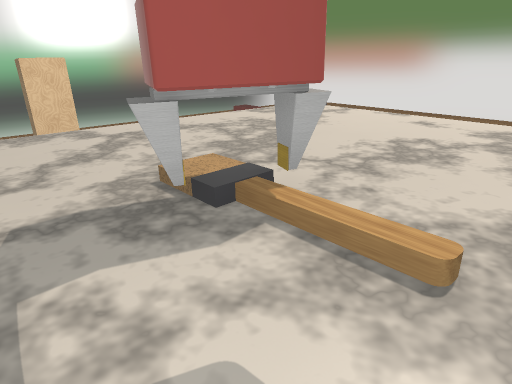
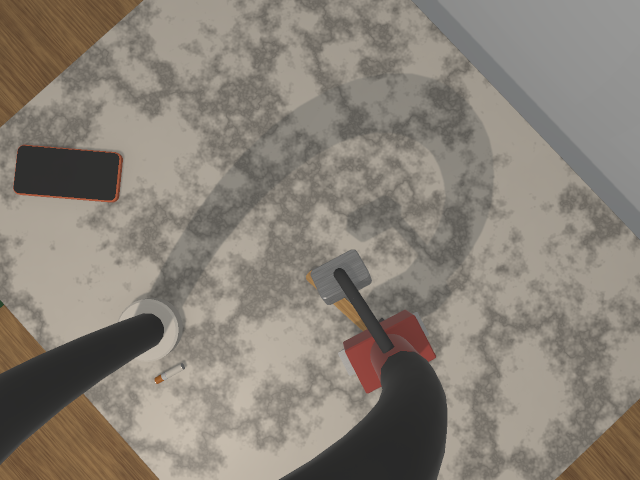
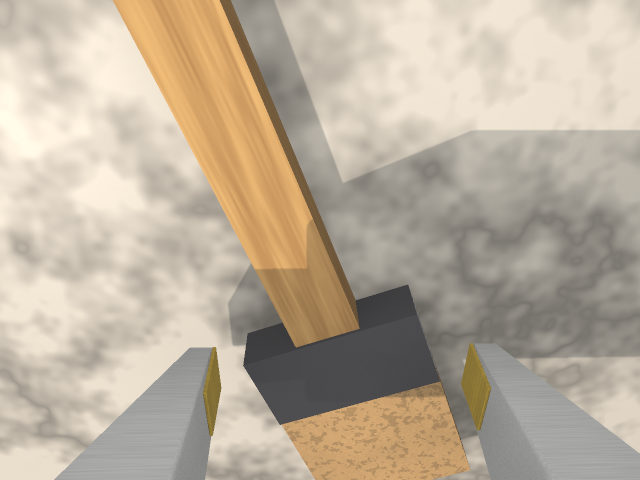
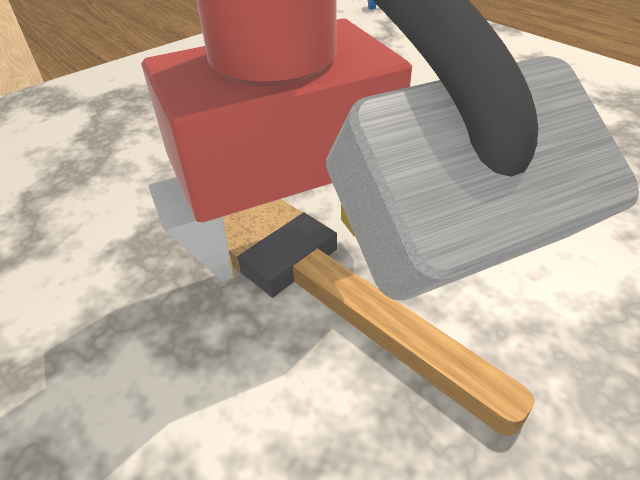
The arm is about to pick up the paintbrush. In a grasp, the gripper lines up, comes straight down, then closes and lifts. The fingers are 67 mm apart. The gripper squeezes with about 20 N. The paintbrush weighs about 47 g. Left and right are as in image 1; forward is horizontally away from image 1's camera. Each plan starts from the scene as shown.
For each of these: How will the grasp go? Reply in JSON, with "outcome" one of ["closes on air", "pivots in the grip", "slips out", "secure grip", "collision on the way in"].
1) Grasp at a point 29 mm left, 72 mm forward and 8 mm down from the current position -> {"outcome": "closes on air"}
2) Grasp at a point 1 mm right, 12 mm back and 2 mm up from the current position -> {"outcome": "closes on air"}
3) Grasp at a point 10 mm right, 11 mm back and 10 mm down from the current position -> {"outcome": "secure grip"}
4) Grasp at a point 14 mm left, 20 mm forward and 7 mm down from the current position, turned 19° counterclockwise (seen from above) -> {"outcome": "secure grip"}
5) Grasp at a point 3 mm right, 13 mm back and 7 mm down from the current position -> {"outcome": "secure grip"}
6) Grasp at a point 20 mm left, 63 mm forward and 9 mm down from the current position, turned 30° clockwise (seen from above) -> {"outcome": "slips out"}
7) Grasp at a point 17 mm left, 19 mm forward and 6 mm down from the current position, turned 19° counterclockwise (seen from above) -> {"outcome": "secure grip"}
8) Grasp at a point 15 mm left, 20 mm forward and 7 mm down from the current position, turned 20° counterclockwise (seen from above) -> {"outcome": "secure grip"}
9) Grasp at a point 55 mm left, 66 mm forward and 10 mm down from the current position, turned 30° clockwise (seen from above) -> {"outcome": "collision on the way in"}
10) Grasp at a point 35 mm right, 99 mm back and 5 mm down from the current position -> {"outcome": "collision on the way in"}
